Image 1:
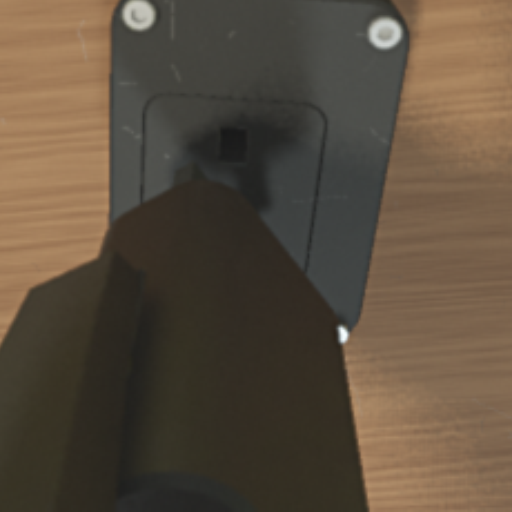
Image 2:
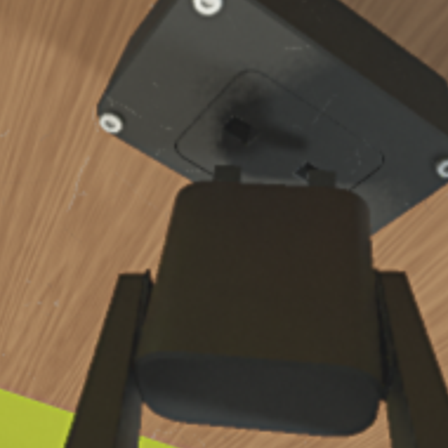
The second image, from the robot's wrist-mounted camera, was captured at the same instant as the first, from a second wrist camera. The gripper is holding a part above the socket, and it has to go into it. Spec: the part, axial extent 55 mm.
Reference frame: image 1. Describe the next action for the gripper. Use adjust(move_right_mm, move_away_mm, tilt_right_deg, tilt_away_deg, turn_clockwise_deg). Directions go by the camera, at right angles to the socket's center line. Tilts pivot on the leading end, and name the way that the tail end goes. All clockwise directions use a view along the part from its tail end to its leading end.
adjust(0.0, 0.1, 0, -2, 37)
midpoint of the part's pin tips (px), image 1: x=228, y=217
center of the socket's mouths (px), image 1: x=229, y=195
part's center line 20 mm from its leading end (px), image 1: x=223, y=312
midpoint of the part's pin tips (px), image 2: x=274, y=172
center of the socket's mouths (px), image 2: x=277, y=154
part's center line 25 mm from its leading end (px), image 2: x=267, y=257
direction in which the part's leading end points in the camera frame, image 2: [0.11, -0.64, 0.76]
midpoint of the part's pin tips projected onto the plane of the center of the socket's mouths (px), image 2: x=277, y=154
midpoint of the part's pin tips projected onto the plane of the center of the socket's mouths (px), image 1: x=229, y=194

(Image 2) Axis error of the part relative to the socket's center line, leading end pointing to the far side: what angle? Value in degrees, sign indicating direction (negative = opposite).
-0.8
